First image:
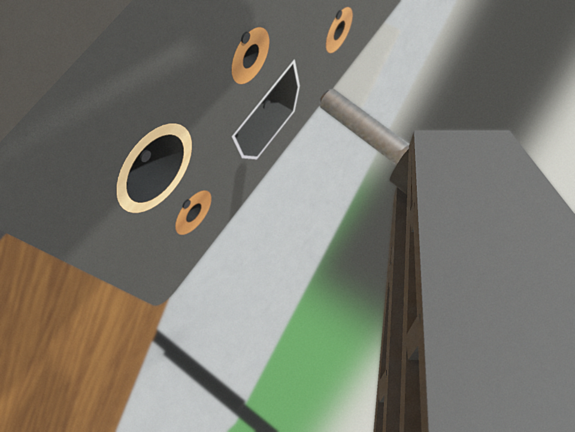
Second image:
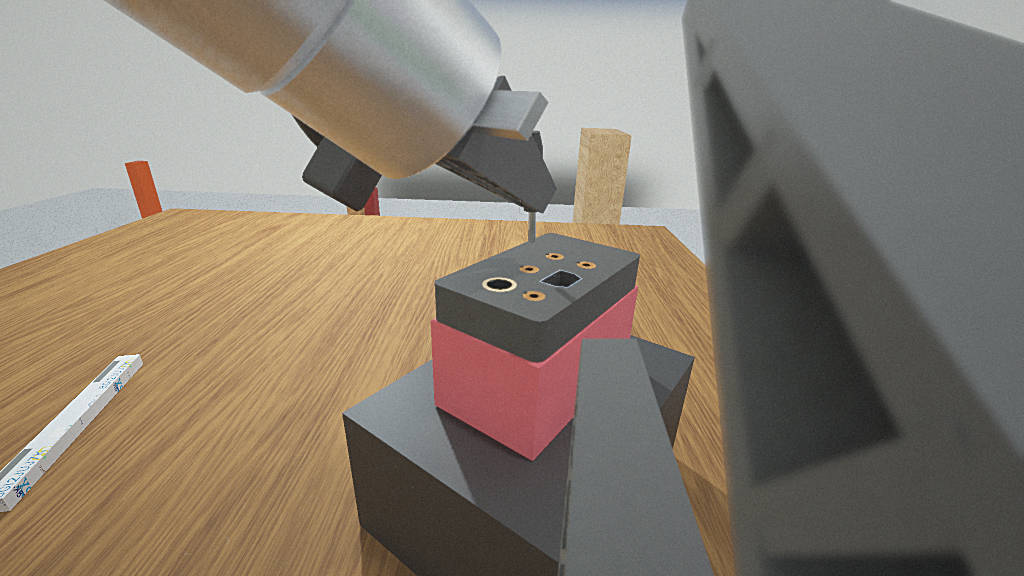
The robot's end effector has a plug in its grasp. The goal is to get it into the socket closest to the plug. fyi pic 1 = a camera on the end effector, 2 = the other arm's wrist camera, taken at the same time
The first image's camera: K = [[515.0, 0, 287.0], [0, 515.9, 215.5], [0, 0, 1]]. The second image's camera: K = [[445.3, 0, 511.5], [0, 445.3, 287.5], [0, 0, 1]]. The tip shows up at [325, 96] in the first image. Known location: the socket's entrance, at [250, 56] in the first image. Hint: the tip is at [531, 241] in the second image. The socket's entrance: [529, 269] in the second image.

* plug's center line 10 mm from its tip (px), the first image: [369, 130]
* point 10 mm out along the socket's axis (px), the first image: [295, 80]
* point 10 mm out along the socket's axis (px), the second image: [530, 252]
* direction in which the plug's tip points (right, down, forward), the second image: [0.01, 0.85, 0.52]
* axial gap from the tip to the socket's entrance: 16.1 mm
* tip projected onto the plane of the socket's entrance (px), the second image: [530, 269]
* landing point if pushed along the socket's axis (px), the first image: [252, 57]
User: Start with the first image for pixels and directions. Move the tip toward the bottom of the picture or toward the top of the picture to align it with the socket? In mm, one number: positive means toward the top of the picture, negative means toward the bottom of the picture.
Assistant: 0.0
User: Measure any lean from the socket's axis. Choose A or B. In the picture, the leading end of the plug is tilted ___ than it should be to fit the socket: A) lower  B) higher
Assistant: B
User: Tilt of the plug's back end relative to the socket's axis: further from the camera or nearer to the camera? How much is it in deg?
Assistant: 1.3 deg nearer
